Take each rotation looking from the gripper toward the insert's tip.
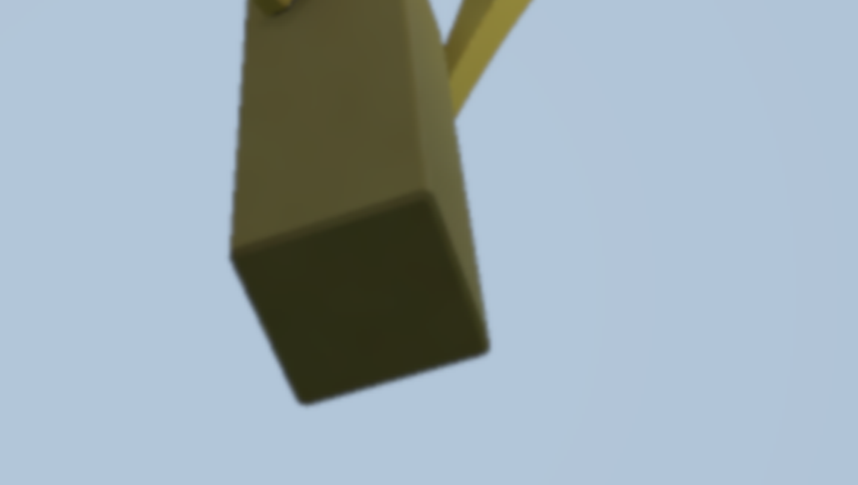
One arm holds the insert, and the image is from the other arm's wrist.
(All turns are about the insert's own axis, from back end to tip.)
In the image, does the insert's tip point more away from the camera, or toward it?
toward
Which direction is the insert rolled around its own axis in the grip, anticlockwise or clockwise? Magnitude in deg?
anticlockwise, 19 degrees
